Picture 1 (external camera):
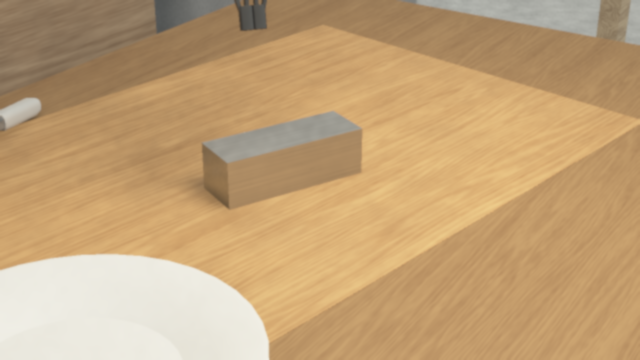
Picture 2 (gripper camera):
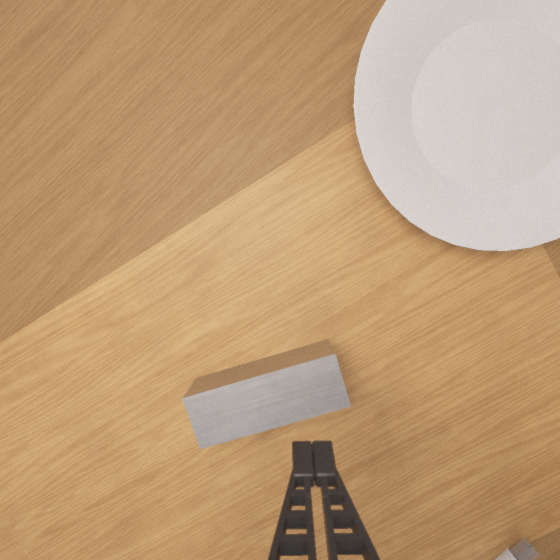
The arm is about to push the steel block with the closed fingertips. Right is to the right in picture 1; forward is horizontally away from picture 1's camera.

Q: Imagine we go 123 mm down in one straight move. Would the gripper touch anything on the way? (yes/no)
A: yes
